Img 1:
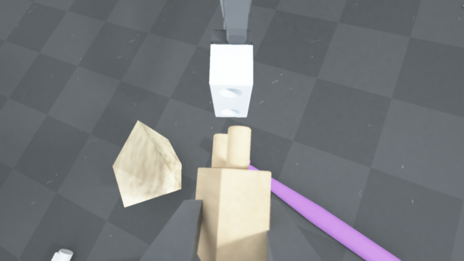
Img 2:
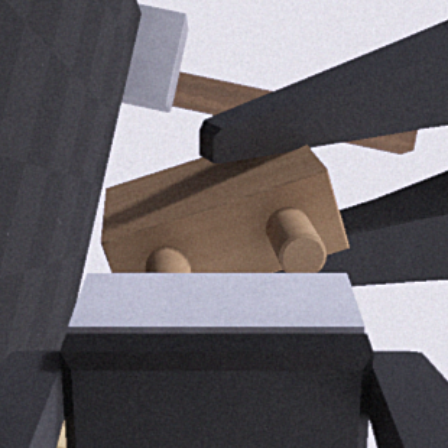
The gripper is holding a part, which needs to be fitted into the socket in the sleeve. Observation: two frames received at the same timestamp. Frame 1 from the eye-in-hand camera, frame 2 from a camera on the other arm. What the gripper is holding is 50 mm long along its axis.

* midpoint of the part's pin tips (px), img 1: (230,131)
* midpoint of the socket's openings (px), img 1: (231,103)
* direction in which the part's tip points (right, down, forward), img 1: [0.06, -0.99, 0.15]
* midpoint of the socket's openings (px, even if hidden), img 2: (216,318)
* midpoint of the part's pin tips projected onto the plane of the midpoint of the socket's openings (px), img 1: (231,100)
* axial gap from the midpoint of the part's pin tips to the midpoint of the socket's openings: 13.5 mm
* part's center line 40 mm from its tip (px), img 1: (224,233)
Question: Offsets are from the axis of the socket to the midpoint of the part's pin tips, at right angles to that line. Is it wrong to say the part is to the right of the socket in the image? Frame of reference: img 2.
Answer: No
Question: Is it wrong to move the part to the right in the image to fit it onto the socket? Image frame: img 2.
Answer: Yes
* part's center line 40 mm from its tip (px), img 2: (214,204)
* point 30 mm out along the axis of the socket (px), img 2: (216,239)
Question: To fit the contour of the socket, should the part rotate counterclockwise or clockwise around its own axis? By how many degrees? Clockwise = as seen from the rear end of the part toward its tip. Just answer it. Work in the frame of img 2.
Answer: counterclockwise, 17°
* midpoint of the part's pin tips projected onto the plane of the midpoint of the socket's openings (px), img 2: (239,318)
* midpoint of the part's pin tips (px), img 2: (237,278)
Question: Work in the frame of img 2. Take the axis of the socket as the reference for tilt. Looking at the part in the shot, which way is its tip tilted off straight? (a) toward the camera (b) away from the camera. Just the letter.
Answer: a
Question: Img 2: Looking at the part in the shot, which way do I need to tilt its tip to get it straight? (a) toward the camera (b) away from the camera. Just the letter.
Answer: b
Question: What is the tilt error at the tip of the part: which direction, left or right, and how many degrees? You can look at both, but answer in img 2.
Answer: Right, 6°
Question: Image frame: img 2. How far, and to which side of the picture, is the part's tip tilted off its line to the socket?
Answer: 6° to the right
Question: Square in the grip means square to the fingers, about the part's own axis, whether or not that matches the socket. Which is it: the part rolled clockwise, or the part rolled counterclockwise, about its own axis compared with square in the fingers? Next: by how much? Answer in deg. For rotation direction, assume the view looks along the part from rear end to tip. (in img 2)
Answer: clockwise, 17°
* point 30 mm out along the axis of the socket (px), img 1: (229,173)
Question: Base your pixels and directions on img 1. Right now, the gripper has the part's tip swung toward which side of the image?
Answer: Right
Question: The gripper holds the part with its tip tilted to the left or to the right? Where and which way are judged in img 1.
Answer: The tip is tilted to the right.
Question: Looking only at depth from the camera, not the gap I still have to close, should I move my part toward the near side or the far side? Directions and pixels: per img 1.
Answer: Toward the far side.
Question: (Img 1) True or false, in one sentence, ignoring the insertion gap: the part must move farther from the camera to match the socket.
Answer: True, it must move farther from the camera.
